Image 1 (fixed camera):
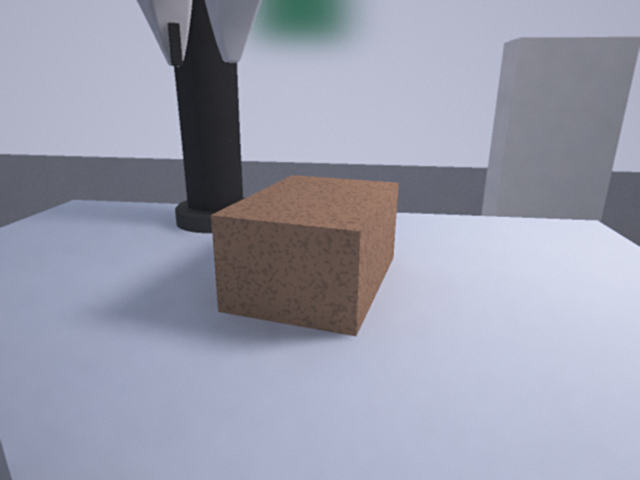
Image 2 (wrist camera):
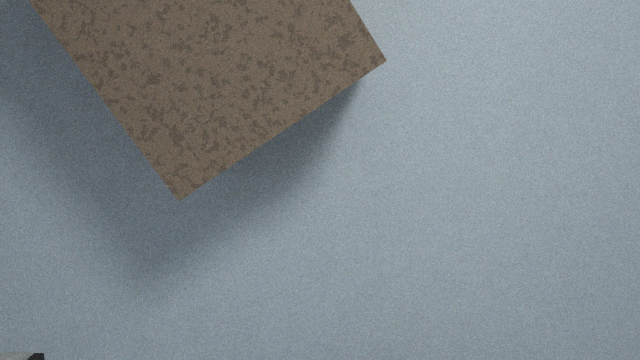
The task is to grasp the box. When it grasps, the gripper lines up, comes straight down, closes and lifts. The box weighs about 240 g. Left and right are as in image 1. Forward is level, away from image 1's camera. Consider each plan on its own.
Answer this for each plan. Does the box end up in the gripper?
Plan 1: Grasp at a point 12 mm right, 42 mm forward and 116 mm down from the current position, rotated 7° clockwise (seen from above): No.
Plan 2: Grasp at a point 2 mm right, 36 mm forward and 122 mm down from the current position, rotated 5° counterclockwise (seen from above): No.
